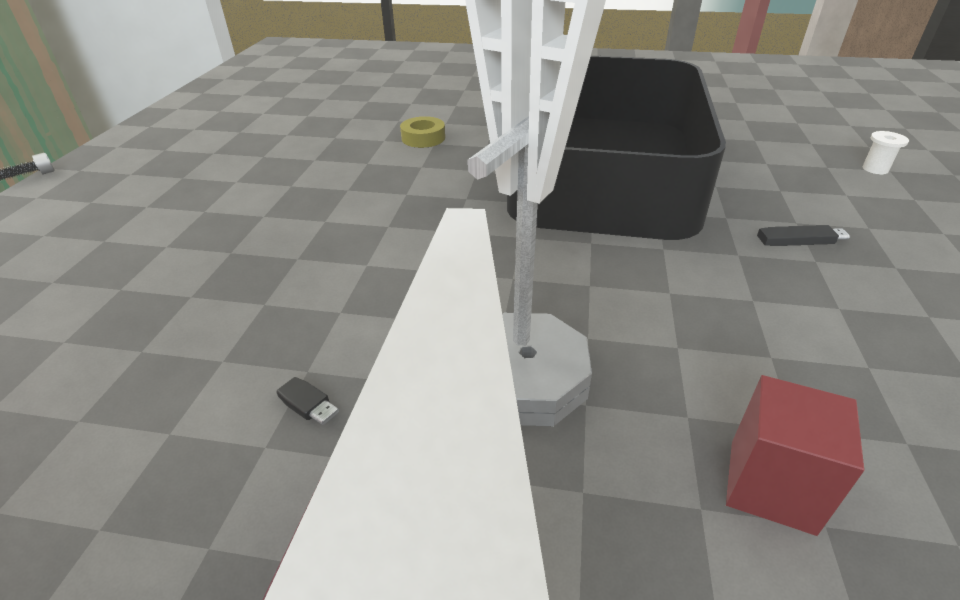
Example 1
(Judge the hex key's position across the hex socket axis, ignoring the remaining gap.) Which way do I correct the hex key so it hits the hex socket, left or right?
right

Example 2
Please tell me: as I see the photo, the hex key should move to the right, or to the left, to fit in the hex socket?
To the right
